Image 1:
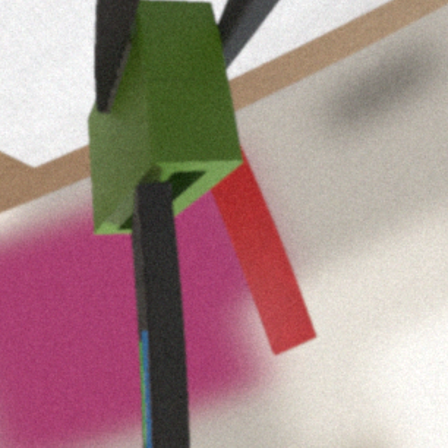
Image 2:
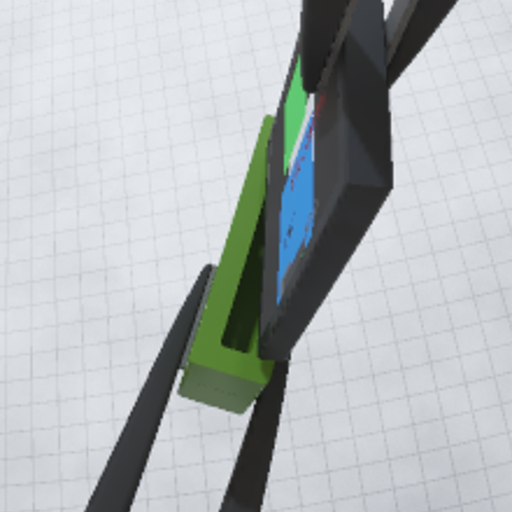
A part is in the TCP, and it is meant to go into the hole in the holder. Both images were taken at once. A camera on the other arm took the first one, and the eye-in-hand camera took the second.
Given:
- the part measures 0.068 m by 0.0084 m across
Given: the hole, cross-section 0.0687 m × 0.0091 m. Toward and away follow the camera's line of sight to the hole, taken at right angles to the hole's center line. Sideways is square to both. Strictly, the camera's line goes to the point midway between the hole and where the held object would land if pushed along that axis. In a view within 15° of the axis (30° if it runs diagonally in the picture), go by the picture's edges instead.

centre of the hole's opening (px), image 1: [154, 206]
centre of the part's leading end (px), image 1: [147, 212]
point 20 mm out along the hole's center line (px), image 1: [159, 272]
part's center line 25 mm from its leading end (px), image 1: [154, 297]
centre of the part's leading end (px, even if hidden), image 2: [277, 246]
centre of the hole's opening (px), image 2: [267, 241]
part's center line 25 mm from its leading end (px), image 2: [291, 210]
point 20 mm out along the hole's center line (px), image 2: [279, 213]
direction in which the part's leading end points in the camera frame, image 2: [0.01, 0.54, 0.84]
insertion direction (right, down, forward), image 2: [-0.01, 0.53, 0.84]
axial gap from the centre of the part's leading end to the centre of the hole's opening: 2.4 mm
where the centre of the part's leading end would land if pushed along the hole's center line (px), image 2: [275, 249]
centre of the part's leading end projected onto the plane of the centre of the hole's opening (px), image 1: [146, 204]
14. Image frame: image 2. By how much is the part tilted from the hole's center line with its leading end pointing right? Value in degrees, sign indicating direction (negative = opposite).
1
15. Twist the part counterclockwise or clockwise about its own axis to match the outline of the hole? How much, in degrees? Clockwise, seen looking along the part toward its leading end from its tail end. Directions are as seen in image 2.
12° clockwise
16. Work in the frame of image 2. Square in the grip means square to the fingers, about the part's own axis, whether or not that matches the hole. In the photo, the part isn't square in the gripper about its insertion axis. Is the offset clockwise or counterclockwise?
Clockwise
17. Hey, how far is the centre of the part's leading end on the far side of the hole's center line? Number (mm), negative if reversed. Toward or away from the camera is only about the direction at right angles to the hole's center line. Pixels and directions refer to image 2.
-1.4
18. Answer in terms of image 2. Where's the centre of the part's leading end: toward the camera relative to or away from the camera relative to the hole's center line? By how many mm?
1.4 mm toward
